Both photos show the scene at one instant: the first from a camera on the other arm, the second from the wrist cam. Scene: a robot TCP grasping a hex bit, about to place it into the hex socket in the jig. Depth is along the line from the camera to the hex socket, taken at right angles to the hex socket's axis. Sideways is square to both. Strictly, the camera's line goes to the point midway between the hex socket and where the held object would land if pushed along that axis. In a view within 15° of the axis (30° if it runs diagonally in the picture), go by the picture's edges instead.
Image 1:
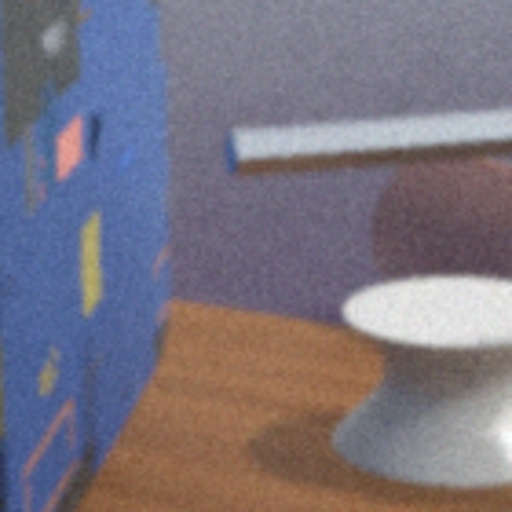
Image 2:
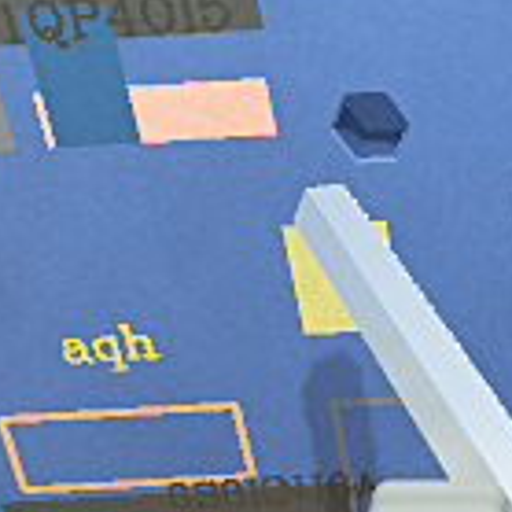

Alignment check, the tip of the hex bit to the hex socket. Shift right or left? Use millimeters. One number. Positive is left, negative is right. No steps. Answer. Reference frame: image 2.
-0.8

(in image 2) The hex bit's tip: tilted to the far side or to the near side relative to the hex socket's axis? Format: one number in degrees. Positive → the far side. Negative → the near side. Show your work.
Tip at [327, 214]
30 mm back along its center line: [430, 370]
If it were straight, that would be at [257, 398]
The difference has a component of 73.4 px to the near side
At about 13.32 px/mm, that's 73.4 / 13.32 = 5.5 mm
Its tail end leans asin(5.5 / 30) = 11° that way, so its tip points to the far side
=> +11

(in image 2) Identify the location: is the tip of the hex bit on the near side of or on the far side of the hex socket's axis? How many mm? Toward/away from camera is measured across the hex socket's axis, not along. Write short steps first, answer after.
Image 2: tip at [327, 214], hex socket at [369, 127]
Image 1: tip at [229, 154], hex socket at [95, 140]
Let g be the gap along the axis, d the offset away from image 2's camera, and s the offset to the right in image 2
s ≈ -0.8 mm
In image 2 it looks 7.5 mm out along the axis: 0.37 g + 0.93 d + 0.01 s = 7.5
In image 1 it looks 15.4 mm out along the axis: 0.98 g - 0.05 d + 0.2 s = 15.4
Solving: g = 16.0 mm, d = 1.7 mm
=> Far side, 1.7 mm

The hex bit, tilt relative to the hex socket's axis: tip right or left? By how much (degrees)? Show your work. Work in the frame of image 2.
Tip at [327, 214]
30 mm back along its center line: [430, 370]
If it were straight, that would be at [257, 398]
The difference has a component of 151.6 px right
At about 15.75 px/mm, that's 151.6 / 15.75 = 9.6 mm
Its tail end leans asin(9.6 / 30) = 19° that way, so its tip points left
=> Left, 19°
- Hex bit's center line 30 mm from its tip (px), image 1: [481, 135]
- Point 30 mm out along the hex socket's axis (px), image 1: [353, 144]
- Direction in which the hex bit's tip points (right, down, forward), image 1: [-0.99, 0.09, -0.13]
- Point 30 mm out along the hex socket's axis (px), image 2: [315, 276]
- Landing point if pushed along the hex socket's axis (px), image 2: [355, 141]
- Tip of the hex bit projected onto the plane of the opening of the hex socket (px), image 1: [93, 152]

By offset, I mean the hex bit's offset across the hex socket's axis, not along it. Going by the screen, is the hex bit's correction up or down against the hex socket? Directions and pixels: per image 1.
The correction is up on the screen.

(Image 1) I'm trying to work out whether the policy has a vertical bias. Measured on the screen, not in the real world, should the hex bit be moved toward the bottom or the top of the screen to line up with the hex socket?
Top
